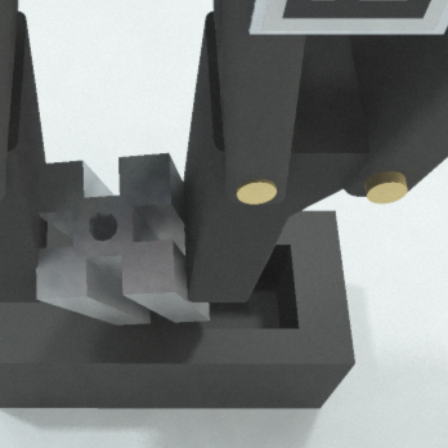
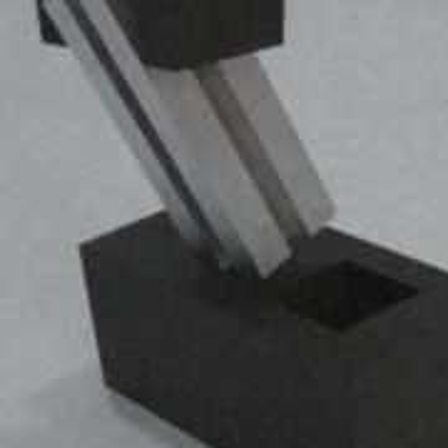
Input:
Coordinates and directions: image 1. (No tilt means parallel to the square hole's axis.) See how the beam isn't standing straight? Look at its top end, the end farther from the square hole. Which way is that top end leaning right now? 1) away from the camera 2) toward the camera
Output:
2

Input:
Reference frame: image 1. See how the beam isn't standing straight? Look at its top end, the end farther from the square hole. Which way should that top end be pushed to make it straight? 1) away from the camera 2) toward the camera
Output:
1

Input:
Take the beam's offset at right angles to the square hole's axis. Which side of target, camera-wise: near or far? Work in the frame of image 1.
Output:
Near.

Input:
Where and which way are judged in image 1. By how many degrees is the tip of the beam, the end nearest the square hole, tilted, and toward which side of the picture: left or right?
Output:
6° to the right

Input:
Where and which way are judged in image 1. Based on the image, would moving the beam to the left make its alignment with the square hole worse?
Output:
Yes

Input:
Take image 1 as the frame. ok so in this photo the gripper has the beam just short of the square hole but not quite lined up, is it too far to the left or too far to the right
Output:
too far to the left

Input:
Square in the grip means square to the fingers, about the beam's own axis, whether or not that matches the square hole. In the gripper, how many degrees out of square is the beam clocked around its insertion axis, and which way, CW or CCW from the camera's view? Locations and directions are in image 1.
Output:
2° CCW

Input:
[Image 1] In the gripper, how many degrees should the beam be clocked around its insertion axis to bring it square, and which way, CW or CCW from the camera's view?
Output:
2° CW

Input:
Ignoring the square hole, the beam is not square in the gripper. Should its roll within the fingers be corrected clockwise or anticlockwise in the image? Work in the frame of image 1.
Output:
Clockwise
